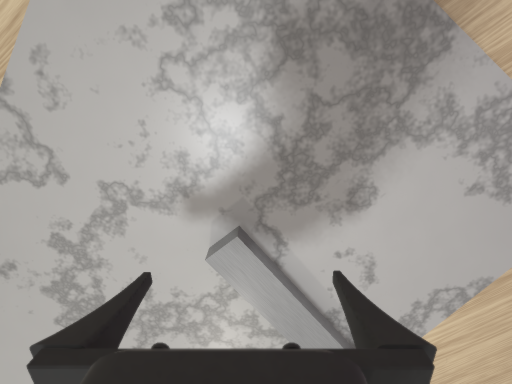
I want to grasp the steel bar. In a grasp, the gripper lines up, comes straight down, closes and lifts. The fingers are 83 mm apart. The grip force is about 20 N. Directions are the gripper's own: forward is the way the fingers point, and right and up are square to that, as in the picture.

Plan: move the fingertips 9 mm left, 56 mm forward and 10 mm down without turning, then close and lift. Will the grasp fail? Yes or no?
Yes

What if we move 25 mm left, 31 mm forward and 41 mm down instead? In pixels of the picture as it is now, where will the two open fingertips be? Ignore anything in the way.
[143, 299] and [274, 299]

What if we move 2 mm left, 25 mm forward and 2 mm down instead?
[165, 251] and [316, 249]

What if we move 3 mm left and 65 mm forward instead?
[185, 217] and [304, 215]
